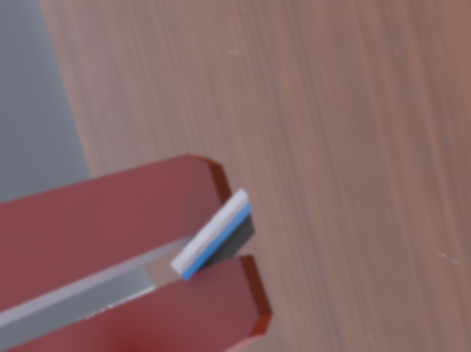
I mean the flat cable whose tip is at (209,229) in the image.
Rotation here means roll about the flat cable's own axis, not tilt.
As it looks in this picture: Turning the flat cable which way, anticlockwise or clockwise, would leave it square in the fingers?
clockwise

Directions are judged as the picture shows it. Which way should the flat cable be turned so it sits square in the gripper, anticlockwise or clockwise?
clockwise

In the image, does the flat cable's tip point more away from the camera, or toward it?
toward
